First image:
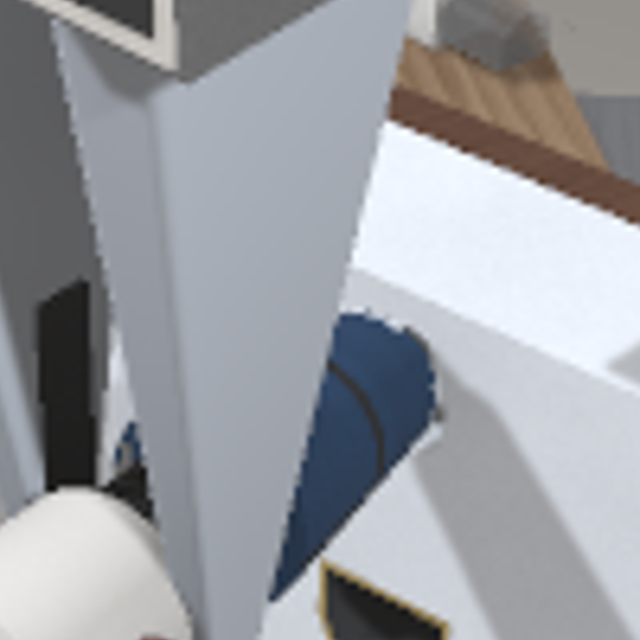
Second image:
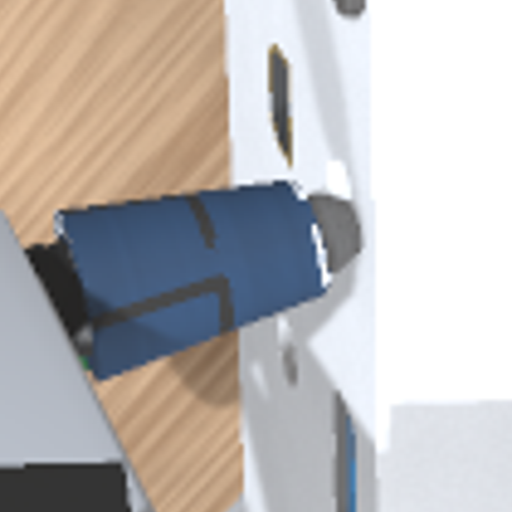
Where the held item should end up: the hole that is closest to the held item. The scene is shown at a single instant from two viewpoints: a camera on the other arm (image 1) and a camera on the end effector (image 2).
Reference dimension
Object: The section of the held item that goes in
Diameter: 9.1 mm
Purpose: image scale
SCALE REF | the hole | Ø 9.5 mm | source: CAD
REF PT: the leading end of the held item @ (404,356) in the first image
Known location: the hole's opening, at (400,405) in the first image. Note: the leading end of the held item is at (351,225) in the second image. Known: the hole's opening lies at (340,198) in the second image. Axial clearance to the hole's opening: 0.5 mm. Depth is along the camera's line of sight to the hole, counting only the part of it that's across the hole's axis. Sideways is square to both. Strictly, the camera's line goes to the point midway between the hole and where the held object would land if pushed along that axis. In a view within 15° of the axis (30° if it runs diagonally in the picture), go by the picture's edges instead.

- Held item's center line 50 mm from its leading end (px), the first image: (83,604)
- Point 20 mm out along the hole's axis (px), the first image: (267,506)
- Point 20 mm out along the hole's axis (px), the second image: (172,218)
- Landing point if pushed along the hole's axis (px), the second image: (356,224)
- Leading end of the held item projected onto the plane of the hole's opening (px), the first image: (407,353)

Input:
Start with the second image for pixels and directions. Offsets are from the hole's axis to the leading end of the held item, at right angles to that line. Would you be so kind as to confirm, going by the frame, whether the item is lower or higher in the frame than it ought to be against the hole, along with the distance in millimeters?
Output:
Lower, 3.2 mm

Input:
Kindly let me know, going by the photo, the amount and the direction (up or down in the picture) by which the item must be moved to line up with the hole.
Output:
Up, 3.2 mm

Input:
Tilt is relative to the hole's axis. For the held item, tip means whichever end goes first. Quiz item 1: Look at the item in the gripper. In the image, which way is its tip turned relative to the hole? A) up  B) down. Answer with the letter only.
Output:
A

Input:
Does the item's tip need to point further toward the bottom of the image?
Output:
Yes

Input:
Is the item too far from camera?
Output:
No

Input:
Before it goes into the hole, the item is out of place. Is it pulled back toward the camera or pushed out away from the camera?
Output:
Pulled back

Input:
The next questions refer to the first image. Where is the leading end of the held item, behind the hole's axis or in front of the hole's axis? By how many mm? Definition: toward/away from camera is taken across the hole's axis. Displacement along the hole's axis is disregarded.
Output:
In front, 4.8 mm

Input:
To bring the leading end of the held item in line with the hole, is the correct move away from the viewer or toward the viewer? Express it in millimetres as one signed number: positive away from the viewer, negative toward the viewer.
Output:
4.8
